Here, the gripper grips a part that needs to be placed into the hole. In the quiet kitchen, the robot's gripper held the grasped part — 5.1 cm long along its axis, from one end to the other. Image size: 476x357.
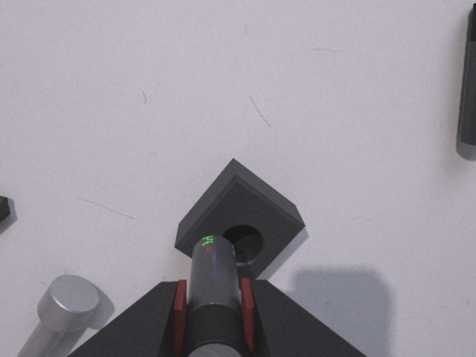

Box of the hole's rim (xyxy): [220, 226, 262, 264]
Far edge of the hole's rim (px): (242, 263)
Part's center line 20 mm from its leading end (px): (213, 287)
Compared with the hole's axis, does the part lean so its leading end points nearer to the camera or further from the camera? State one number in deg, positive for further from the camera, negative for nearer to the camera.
2
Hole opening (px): (241, 245)
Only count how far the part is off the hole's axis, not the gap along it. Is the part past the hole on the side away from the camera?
No
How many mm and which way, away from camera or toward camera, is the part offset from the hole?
4 mm toward the camera.
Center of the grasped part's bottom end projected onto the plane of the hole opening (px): (213, 238)
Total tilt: 2°
